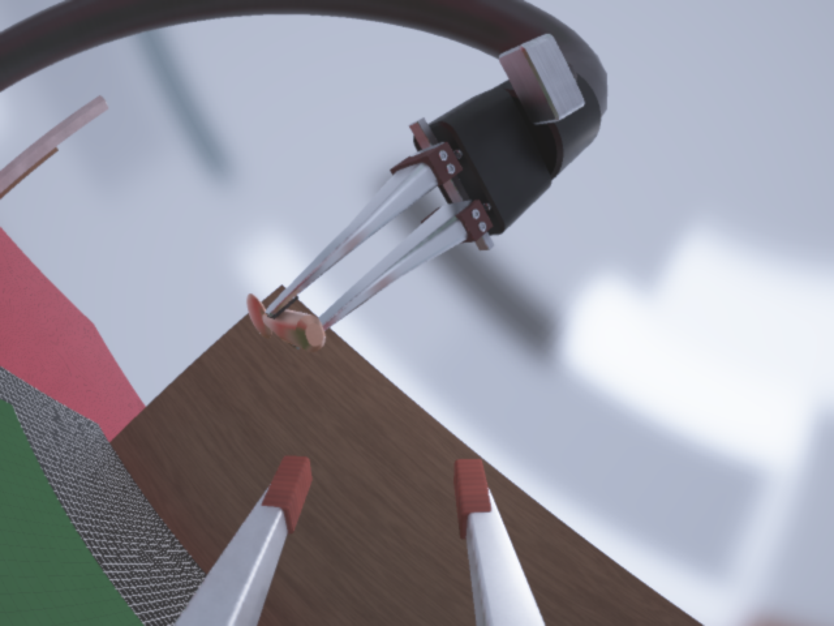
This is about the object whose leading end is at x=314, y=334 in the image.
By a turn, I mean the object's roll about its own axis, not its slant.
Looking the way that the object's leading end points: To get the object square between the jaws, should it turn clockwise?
yes
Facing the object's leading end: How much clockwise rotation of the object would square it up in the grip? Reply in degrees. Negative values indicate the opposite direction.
-18
